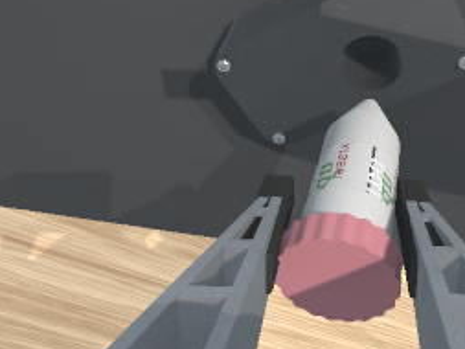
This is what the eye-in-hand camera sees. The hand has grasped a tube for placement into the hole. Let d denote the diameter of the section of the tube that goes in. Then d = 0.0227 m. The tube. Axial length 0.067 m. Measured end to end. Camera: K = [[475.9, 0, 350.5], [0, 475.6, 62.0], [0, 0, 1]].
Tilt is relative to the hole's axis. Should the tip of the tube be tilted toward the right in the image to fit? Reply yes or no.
no

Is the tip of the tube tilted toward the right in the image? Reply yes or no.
yes

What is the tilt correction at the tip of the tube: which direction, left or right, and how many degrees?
Left, 7°

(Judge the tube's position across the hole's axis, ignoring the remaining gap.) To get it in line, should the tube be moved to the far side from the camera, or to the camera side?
To the camera side, 5.4 mm.

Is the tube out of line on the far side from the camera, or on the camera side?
On the far side from the camera, 5.4 mm.

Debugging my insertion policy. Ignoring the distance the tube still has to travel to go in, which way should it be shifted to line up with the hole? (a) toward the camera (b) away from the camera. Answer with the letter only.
a
